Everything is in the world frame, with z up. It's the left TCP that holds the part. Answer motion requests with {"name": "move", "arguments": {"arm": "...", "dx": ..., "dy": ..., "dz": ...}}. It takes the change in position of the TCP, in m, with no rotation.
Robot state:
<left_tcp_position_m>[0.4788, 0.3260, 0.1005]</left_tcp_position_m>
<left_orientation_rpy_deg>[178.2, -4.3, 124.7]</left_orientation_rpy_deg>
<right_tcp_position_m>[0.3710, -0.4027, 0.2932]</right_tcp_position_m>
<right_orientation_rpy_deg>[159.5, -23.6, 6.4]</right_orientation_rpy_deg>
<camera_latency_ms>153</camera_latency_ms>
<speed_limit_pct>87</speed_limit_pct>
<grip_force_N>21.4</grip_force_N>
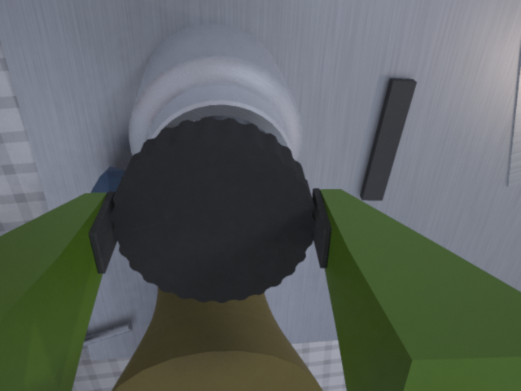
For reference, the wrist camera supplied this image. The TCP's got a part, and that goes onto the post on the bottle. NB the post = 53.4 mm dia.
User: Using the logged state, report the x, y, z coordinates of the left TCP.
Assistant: [0.4788, 0.3260, 0.1005]
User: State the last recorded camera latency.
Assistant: 153 ms
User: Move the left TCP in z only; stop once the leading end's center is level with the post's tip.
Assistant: {"name": "move", "arguments": {"arm": "left", "dx": 0.0000, "dy": 0.0000, "dz": -0.0225}}
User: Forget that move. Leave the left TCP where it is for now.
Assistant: {"name": "move", "arguments": {"arm": "left", "dx": 0.0000, "dy": 0.0000, "dz": 0.0000}}
